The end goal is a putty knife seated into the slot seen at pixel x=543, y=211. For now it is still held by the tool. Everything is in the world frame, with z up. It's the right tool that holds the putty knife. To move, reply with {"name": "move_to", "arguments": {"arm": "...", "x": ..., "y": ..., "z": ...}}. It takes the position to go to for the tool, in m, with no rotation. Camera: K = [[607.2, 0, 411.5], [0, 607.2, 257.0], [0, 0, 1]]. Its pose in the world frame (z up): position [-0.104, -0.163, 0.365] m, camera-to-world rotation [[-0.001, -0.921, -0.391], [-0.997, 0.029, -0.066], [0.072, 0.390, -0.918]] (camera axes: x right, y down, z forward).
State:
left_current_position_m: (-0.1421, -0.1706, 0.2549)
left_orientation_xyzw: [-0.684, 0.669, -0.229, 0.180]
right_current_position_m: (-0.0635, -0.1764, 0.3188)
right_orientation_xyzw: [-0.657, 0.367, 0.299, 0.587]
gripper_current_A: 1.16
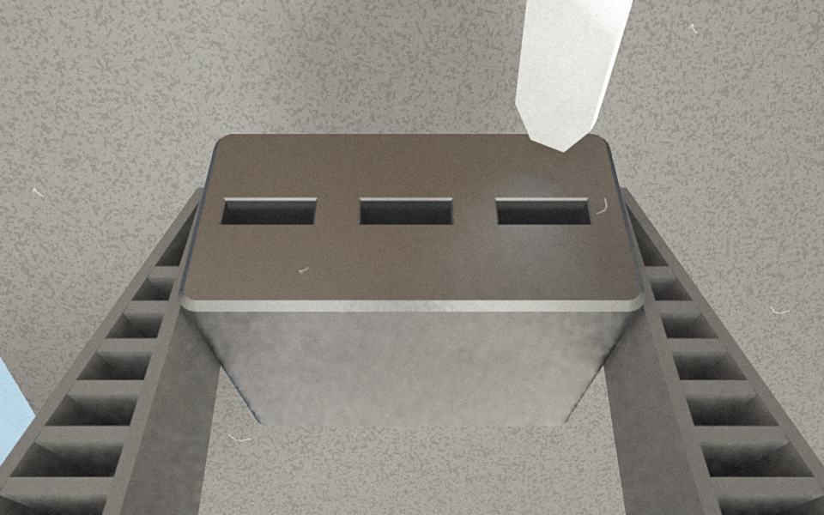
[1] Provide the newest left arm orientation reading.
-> [-0.684, 0.669, -0.229, 0.180]
